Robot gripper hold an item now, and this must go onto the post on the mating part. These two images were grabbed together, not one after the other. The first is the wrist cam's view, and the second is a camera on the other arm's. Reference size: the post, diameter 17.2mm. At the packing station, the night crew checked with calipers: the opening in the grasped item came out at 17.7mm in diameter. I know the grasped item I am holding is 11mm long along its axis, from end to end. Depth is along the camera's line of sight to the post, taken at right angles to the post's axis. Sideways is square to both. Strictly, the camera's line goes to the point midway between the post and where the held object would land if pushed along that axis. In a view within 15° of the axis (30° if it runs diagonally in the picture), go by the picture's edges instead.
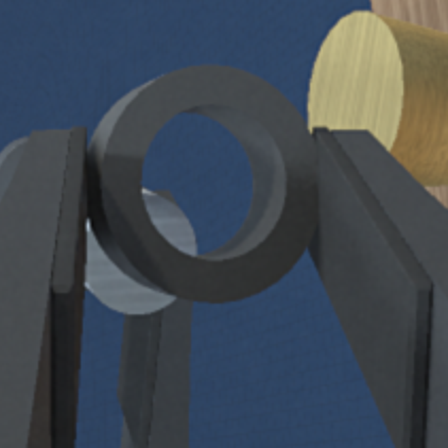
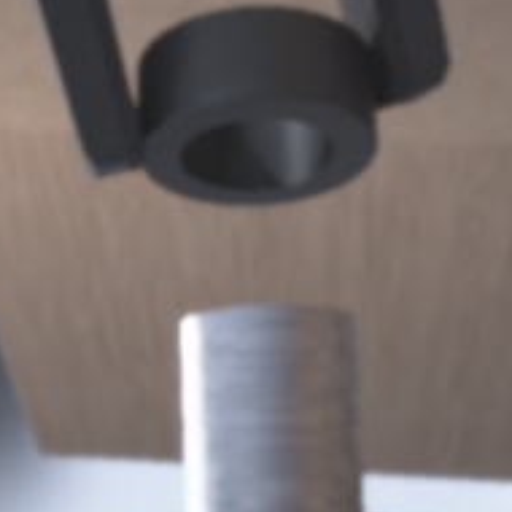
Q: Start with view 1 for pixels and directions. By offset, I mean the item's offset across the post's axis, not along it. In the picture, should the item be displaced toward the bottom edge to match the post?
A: Yes
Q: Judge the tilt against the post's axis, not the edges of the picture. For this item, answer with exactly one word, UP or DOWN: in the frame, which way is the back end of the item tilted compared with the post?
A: UP
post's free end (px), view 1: [140, 253]
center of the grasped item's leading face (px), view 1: [187, 183]
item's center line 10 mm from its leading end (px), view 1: [212, 181]
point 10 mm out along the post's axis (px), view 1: [158, 266]
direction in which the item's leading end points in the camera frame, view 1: [-0.27, 0.23, 0.94]
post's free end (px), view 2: [269, 323]
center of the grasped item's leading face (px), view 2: [257, 156]
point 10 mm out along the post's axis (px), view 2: [265, 227]
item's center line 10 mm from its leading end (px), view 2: [253, 79]
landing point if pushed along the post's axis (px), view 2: [263, 346]
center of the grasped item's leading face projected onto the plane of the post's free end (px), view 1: [142, 166]
